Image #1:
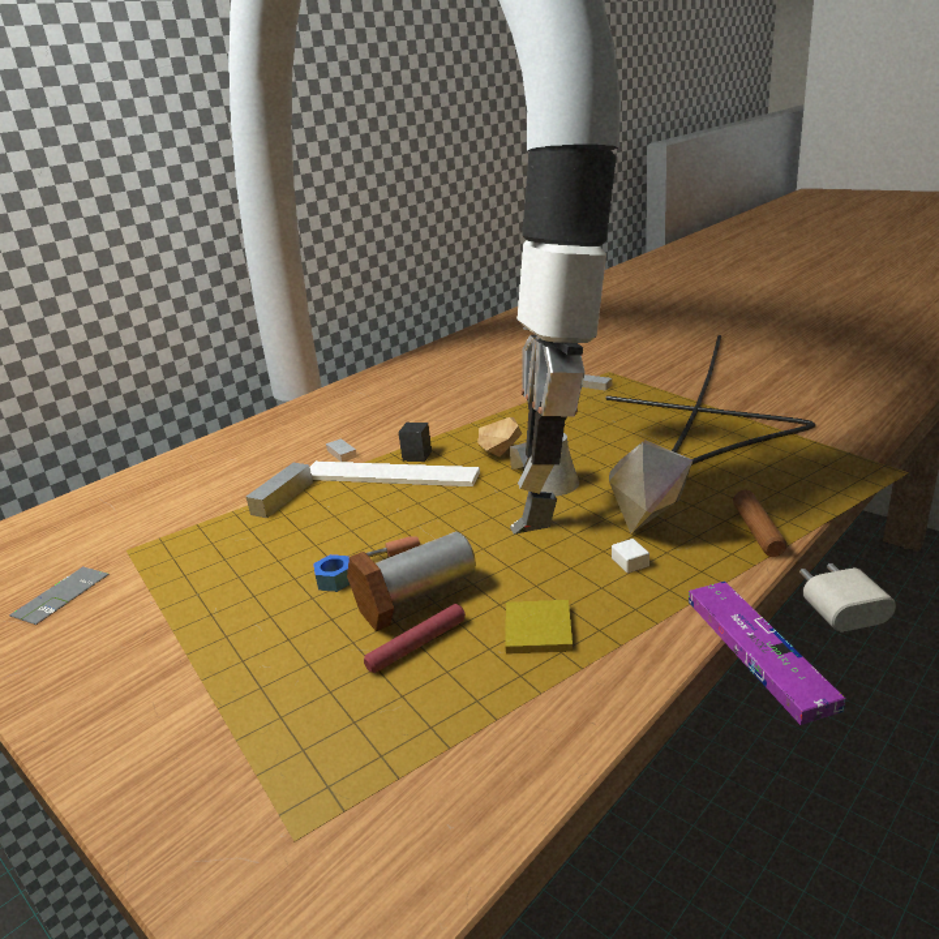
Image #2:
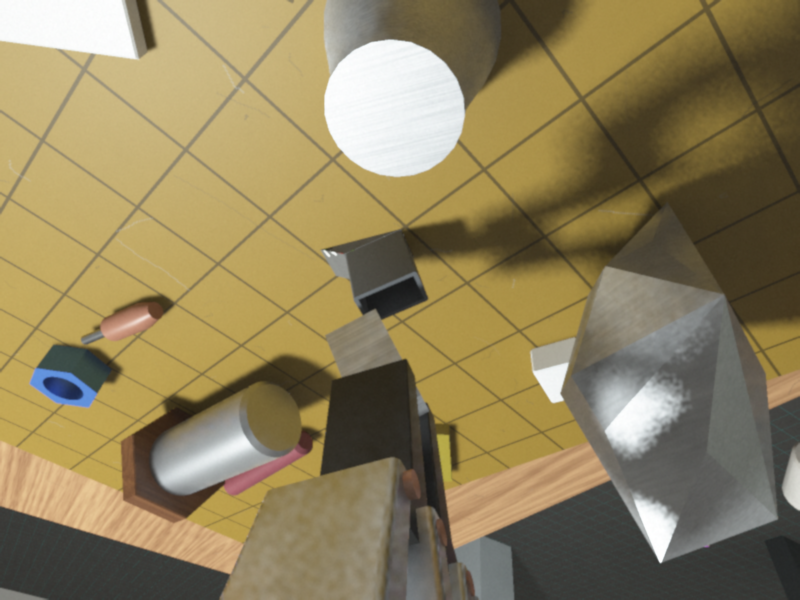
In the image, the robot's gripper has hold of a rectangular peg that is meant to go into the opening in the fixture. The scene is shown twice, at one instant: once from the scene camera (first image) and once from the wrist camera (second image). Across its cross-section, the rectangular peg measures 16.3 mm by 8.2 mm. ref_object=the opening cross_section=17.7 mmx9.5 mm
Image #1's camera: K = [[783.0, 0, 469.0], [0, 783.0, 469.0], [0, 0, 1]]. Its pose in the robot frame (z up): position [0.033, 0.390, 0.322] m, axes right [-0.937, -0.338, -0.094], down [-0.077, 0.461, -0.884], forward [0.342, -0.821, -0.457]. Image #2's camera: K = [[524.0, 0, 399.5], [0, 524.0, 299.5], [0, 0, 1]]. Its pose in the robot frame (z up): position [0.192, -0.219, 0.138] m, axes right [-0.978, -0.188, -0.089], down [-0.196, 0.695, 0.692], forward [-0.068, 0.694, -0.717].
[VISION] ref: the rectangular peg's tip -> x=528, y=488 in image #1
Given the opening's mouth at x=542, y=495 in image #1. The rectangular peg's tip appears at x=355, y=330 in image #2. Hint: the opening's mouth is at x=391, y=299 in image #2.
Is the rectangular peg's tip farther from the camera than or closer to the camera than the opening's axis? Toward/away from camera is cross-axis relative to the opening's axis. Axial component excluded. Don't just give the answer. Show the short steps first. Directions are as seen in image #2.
Image #2: tip at x=355, y=330, opening at x=391, y=299
Image #1: tip at x=528, y=488, opening at x=542, y=495
Let g be the gap along the axis, d the offset away from image #2's camera, and s the offset to the right in image #2
s ≈ -12.6 mm
In image #2 it looks 5.9 mm out along the axis: 0.63 g + 0.78 d + 0.05 s = 5.9
In image #1 it looks 2.1 mm out along the axis: 0.91 g - 0.4 d + 0.07 s = 2.1
Solving: g = 5.1 mm, d = 4.2 mm
=> farther
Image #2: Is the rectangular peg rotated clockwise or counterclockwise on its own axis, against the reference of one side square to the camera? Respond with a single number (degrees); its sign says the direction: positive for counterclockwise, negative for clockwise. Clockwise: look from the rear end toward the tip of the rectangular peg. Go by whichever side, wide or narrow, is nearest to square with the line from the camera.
4
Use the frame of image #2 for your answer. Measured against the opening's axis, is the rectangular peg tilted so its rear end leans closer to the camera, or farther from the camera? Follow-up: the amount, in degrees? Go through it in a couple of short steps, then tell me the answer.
If it were straight, the rectangular peg would be seen about 41° from end-on
It's seen about 46° from end-on
Its rear end leans 46 - 41 = 5° farther from the camera, so its tip points closer to the camera
=> farther, 5°
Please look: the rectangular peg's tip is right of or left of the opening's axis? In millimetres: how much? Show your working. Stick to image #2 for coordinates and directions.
Tip at x=355, y=330, opening at x=391, y=299
Gap along the axis ≈ 5.2 mm
Pushed straight in, it lands at x=353, y=319
Its miss has a component of 42.1 px left
Scale that way ≈ 3.34 px/mm
Offset = 42.1 / 3.34 = 12.6 mm
=> left, 12.6 mm
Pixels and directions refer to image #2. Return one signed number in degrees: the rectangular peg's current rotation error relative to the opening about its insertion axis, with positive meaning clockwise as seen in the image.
2
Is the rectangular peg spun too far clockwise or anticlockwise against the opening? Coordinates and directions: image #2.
clockwise
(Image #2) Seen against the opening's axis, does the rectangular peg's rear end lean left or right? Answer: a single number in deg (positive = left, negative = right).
-10
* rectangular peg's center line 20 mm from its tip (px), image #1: x=539, y=466
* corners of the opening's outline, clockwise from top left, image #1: x=530, y=491, x=551, y=493, x=555, y=498, x=533, y=497
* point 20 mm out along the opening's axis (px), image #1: x=549, y=471
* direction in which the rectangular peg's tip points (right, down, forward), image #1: [-0.36, 0.81, 0.45]
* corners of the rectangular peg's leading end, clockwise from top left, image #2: x=324, y=335, x=375, y=308, x=384, y=325, x=335, y=351
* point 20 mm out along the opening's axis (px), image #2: x=404, y=344
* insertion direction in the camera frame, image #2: [-0.19, -0.60, 0.78]
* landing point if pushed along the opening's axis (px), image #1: x=527, y=494
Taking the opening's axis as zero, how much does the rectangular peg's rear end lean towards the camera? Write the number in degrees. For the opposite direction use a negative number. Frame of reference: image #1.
3
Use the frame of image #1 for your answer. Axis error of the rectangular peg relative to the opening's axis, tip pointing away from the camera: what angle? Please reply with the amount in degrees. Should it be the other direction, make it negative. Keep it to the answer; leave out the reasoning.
3
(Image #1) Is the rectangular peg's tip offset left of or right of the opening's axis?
left
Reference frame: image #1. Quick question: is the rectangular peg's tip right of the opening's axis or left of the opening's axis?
left
